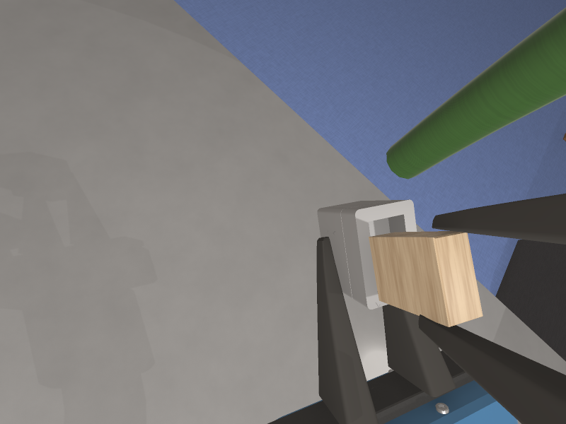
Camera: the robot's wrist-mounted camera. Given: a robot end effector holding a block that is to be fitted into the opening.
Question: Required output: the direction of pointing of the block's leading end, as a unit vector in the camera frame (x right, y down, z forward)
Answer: [-0.27, 0.09, 0.96]

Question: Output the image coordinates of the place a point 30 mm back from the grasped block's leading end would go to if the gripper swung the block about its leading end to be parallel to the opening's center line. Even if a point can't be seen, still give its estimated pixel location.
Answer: [461, 290]

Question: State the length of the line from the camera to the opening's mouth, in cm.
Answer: 11.2 cm

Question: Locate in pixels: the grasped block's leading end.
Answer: [386, 265]

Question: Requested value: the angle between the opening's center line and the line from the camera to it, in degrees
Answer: 41°

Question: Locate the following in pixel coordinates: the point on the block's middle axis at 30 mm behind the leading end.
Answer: [458, 277]

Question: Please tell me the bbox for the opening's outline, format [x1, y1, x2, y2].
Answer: [368, 214, 412, 293]

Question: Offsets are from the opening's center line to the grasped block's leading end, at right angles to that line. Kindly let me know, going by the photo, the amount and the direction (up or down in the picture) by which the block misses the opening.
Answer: Down, 5 mm

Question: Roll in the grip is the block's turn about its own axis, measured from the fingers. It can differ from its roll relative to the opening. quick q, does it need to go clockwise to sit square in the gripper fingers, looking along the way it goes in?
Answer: yes

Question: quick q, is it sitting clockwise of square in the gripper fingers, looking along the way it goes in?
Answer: no

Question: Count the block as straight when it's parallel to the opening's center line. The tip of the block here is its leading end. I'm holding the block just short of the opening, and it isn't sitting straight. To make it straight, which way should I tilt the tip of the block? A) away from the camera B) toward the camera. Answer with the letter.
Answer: B

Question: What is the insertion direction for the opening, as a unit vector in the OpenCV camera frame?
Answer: [-0.29, -0.02, 0.96]

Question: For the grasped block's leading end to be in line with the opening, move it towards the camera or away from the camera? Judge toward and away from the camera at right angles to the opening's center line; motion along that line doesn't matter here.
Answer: away

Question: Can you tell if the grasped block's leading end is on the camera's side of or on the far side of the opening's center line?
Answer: camera's side

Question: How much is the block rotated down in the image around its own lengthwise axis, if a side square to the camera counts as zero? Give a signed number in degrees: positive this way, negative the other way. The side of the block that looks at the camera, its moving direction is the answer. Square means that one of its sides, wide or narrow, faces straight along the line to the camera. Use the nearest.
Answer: 18

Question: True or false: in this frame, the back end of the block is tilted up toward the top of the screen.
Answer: True

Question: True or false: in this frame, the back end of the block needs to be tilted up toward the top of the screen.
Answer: False

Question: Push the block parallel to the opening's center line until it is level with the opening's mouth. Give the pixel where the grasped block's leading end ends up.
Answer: [383, 264]

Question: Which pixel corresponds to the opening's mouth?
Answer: [391, 253]

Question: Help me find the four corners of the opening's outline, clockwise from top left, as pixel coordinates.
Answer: [368, 221], [403, 214], [412, 283], [377, 293]

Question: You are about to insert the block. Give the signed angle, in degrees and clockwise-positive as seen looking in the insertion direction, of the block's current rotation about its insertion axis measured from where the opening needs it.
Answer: +2°

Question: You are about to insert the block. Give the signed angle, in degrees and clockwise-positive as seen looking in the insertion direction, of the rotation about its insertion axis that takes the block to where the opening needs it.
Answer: -2°
